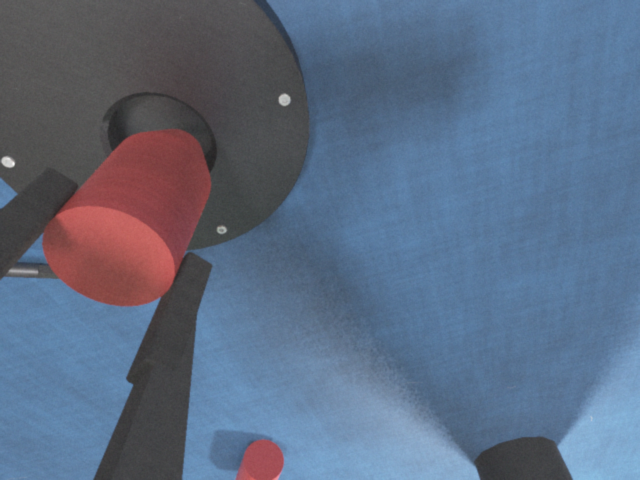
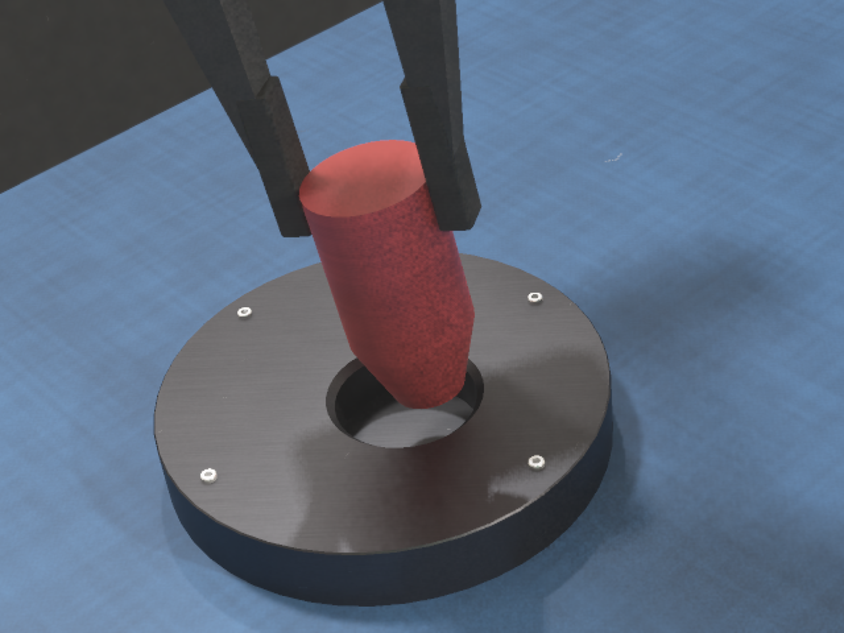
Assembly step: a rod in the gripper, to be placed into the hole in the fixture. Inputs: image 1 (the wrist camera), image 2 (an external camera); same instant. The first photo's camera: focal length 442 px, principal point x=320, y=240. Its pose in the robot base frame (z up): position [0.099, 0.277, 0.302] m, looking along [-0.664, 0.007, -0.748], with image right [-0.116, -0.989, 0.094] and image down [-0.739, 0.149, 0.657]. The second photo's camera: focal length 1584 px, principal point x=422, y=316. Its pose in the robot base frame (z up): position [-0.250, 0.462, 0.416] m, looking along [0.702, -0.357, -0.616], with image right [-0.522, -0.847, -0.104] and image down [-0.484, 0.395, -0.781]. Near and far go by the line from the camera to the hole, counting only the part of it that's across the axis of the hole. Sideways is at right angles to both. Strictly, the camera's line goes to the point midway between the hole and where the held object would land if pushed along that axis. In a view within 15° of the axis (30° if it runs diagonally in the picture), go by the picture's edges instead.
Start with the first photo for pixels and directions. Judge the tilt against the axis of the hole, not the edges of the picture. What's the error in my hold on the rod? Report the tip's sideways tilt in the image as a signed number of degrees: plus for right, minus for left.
7.7°
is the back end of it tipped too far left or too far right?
left
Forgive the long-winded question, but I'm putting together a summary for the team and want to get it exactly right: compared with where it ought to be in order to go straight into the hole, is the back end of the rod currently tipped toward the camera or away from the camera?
Toward
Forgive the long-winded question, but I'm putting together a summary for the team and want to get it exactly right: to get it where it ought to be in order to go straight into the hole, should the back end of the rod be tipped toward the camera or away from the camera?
Away
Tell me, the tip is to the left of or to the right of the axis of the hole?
Right
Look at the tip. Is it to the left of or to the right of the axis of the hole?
Right
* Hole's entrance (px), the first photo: x=160, y=146
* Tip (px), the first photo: x=177, y=152
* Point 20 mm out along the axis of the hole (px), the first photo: x=149, y=176
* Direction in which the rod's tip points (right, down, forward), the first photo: [0.01, -0.59, 0.81]
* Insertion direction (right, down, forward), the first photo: [-0.09, -0.66, 0.75]
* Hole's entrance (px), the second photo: x=404, y=392
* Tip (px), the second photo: x=429, y=385
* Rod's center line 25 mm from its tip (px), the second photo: x=405, y=306
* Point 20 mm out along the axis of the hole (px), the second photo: x=395, y=331
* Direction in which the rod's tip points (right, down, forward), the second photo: [0.24, 0.79, 0.57]
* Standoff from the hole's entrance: 1.4 mm
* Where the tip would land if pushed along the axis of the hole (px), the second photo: x=430, y=389
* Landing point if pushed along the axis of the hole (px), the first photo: x=178, y=150
